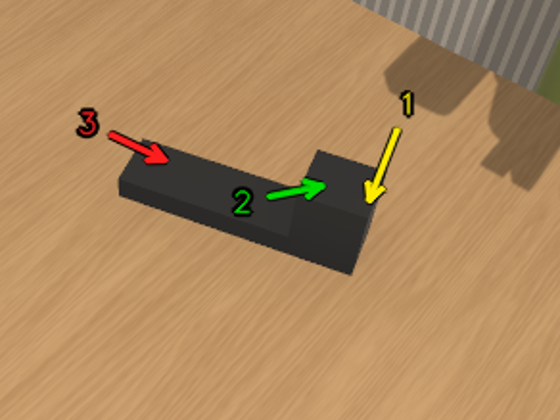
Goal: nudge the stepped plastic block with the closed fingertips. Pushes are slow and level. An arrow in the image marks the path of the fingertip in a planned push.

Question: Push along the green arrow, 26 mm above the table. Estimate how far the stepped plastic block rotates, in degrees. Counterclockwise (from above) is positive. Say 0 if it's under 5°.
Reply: 0

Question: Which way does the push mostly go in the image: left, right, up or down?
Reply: right

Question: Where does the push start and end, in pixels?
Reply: From (269, 196) to (321, 186)
